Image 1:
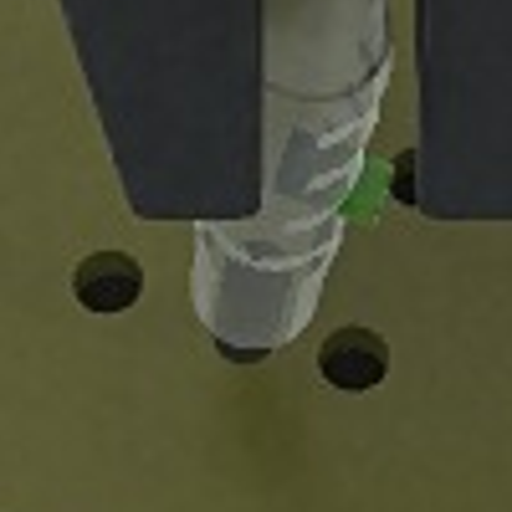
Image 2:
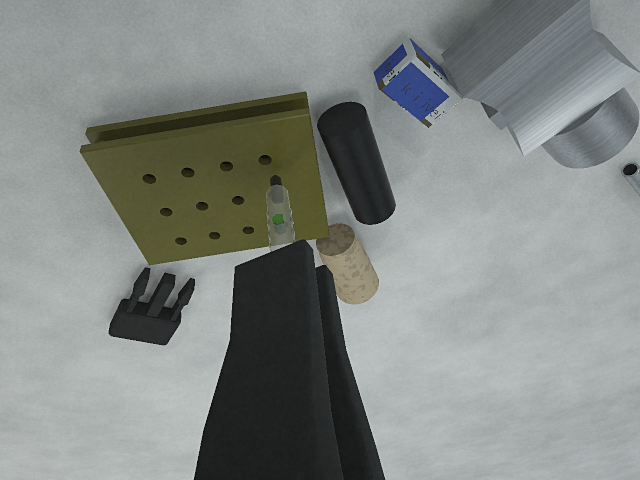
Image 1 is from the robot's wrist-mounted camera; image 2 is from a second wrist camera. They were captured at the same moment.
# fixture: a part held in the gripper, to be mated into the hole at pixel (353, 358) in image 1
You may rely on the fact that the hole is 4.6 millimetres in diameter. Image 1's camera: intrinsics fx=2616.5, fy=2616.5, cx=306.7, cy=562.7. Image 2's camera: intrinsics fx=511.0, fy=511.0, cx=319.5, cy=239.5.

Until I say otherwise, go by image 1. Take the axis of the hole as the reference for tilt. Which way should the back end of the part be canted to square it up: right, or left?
It should be canted left.
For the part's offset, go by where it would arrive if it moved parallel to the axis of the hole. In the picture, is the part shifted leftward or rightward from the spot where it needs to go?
It's shifted leftward.
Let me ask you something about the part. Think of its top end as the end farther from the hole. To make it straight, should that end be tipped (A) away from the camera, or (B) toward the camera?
A
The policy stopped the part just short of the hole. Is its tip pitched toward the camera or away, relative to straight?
Its tip is pitched away from the camera.
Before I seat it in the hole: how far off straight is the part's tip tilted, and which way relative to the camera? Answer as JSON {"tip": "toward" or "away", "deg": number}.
{"tip": "away", "deg": 5}
